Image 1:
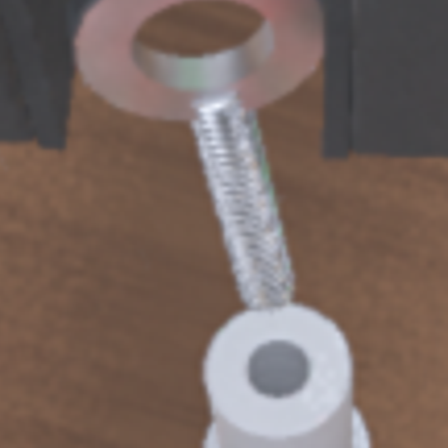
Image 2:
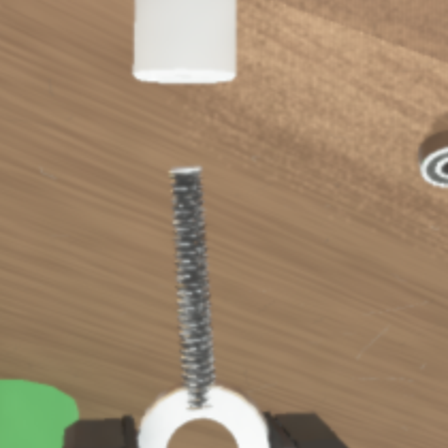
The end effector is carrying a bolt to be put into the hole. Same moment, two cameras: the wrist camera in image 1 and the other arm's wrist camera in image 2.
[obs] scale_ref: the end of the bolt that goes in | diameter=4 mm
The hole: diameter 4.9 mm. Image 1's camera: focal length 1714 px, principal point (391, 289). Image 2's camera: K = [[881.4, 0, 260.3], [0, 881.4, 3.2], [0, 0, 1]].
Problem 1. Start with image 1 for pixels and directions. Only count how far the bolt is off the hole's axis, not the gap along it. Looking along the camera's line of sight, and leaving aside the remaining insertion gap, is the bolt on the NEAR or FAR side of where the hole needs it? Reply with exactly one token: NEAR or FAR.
FAR
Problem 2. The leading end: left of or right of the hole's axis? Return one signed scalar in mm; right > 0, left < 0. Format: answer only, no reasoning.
-0.2
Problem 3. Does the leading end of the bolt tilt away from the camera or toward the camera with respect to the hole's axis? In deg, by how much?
4° toward
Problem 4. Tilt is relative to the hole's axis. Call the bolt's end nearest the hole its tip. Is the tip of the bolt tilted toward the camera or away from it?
toward
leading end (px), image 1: (268, 291)
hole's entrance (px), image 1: (278, 366)
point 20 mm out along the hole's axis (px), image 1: (265, 250)
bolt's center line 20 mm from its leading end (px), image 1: (228, 135)
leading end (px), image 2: (185, 167)
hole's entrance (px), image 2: (184, 78)
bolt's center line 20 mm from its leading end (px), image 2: (196, 350)
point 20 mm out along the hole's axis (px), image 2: (182, 263)
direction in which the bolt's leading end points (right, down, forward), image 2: [-0.07, -0.99, 0.09]
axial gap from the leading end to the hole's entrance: 9.8 mm
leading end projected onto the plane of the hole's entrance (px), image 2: (186, 79)
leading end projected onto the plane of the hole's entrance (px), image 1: (273, 345)
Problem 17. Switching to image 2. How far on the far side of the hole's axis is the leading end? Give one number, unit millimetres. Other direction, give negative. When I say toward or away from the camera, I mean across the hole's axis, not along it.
+1.8
